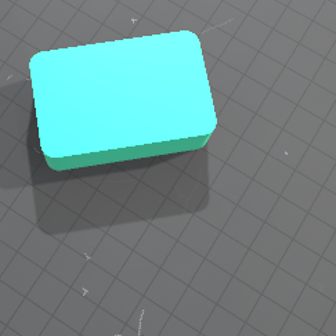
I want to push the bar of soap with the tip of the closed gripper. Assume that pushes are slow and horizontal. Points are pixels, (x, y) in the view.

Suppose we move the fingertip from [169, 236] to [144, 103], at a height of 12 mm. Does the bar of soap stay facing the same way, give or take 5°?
No
